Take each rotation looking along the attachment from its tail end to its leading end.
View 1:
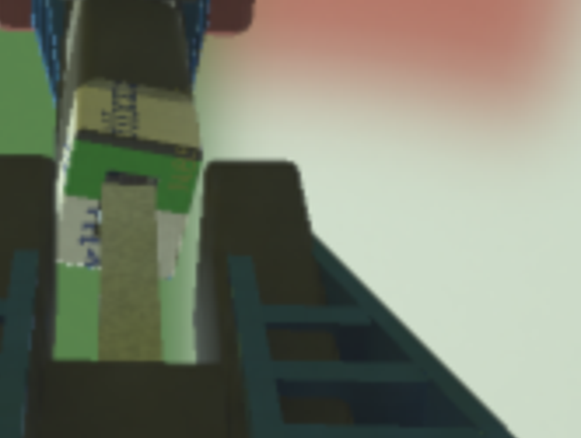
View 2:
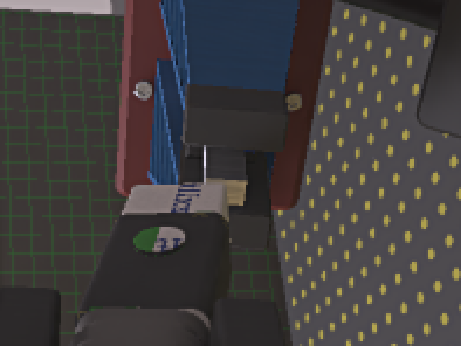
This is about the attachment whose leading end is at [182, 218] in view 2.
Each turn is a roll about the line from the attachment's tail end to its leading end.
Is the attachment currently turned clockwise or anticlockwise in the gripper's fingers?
Anticlockwise
